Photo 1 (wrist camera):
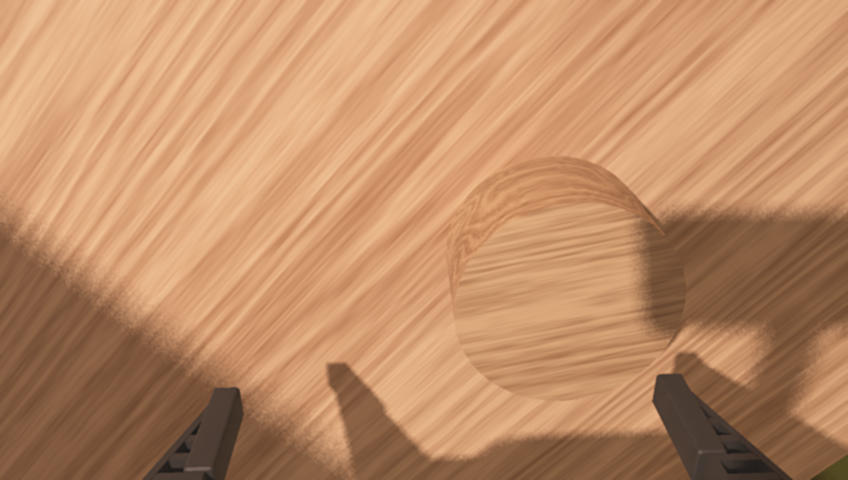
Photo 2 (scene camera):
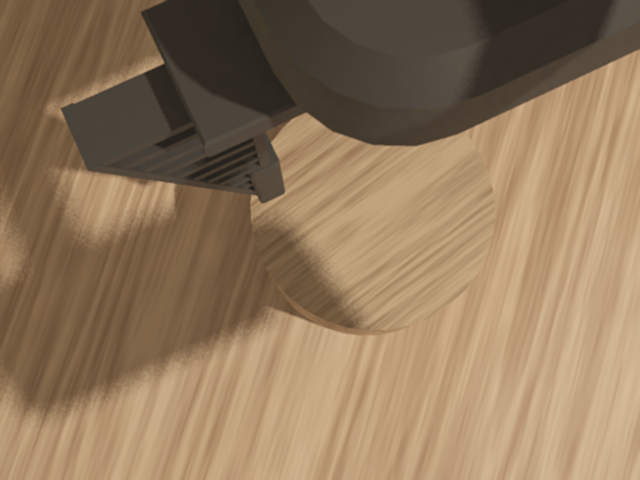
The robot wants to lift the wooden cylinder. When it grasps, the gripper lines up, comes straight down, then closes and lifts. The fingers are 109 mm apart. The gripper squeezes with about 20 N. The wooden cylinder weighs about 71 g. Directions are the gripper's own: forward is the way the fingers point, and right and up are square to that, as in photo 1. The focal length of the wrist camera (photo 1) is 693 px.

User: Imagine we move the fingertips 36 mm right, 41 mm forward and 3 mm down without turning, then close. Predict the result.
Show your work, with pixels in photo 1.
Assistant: Open fingertips: [382, 319] and [720, 309]
Their height above the table: 12 mm
Way in: clear.
The fingers overlap it by 24 mm from their tips.
Width at the pads: 58 mm
Once gripped, the pads press on it about 25° from head-on.
Weight: about 71 g
Center of mass: [556, 277], 17 mm horizontally from the middle of where it's gripped
The pads can hold that.
Answer: It's held firmly, and lifts cleanly.

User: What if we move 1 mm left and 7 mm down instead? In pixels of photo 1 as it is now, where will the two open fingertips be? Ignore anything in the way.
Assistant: [240, 422] and [644, 409]

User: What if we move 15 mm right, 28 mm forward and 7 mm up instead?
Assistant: [308, 316] and [674, 306]

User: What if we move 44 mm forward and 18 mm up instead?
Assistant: [263, 262] and [615, 252]

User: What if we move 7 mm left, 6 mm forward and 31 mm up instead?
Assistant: [203, 286] and [635, 274]
